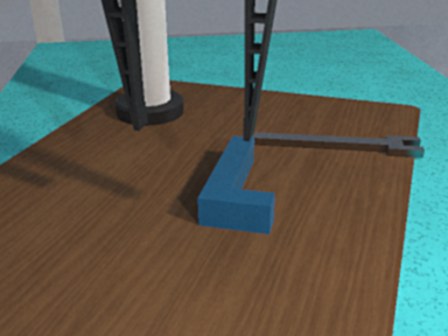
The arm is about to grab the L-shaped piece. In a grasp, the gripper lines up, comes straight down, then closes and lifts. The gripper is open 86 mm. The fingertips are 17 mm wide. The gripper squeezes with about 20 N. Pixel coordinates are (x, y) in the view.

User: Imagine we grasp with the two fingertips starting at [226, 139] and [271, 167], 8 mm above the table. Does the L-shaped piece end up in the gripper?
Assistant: No.
